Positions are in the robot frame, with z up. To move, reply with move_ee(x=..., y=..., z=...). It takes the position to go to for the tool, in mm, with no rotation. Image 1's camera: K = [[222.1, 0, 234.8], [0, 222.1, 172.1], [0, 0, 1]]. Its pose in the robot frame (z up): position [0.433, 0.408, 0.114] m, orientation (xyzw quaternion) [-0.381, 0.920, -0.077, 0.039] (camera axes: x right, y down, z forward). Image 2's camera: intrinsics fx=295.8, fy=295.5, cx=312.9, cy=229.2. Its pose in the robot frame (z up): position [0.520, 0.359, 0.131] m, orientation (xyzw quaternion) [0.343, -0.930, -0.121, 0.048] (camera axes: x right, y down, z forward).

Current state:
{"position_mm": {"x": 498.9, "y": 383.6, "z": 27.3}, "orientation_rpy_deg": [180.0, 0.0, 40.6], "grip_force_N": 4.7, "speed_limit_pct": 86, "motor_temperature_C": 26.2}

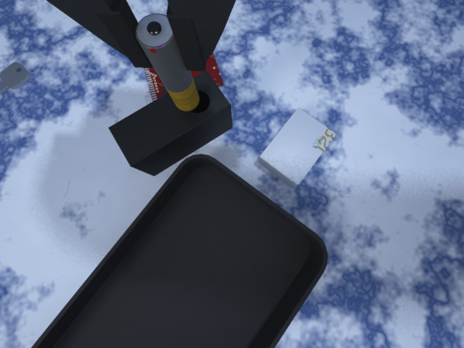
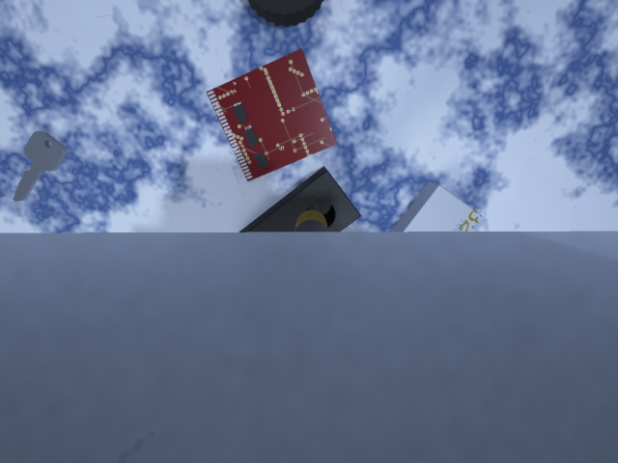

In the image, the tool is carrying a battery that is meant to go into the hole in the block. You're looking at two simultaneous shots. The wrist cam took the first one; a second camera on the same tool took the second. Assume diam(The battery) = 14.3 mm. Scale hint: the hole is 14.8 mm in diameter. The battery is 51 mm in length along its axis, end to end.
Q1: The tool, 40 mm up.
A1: move_ee(x=498.9, y=383.6, z=67.3)
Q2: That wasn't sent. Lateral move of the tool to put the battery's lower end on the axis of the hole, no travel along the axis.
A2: move_ee(x=497.5, y=378.3, z=27.3)
